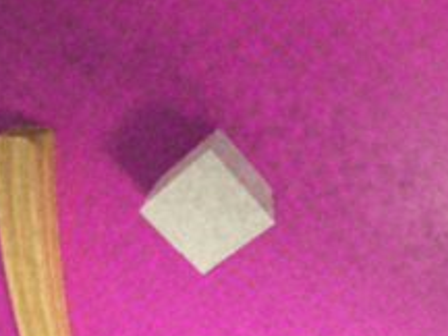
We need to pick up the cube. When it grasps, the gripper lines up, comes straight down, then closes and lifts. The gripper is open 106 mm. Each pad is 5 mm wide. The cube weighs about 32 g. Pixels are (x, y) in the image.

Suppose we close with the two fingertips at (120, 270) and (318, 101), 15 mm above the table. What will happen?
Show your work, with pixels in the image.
Way in: clear.
The fingers overlap it by 18 mm from their tips.
Width at the pads: 32 mm
Once gripped, the pads press on it head-on.
Weight: about 32 g
Center of mass: (210, 197), 3 mm horizontally from the middle of where it's gripped
The pads can hold that.
Answer: It's held firmly, and lifts cleanly.
